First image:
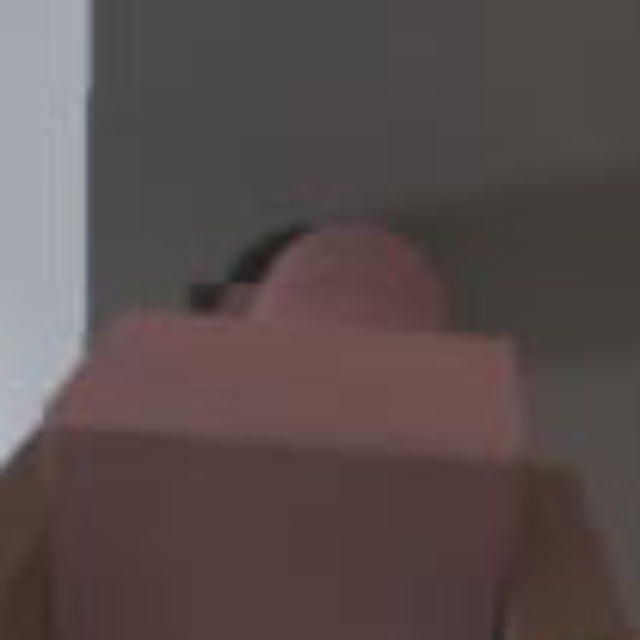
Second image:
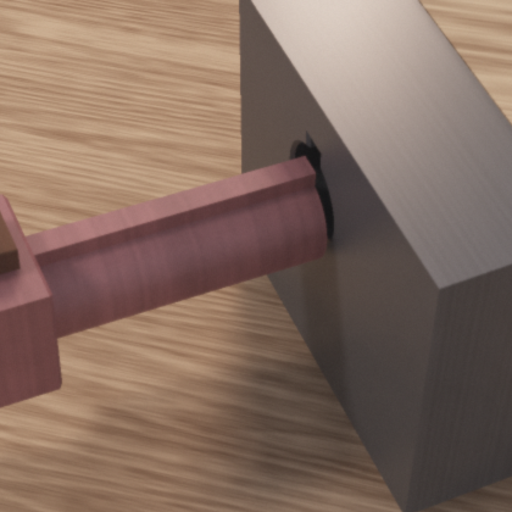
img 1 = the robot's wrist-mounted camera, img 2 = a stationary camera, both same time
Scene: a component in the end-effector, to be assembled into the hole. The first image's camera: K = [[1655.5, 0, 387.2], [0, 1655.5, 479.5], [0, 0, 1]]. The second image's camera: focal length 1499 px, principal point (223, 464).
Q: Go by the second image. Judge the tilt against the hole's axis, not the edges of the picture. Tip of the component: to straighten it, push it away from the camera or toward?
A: Toward
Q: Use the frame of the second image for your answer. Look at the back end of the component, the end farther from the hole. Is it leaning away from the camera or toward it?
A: Toward it
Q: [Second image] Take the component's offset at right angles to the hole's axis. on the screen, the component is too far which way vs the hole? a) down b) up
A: a
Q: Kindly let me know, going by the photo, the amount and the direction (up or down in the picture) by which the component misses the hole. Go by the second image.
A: Down, 4.3 mm
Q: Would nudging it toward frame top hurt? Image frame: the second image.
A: No
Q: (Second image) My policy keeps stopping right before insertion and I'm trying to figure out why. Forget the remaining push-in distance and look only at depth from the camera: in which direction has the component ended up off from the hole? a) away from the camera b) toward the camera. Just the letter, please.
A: a
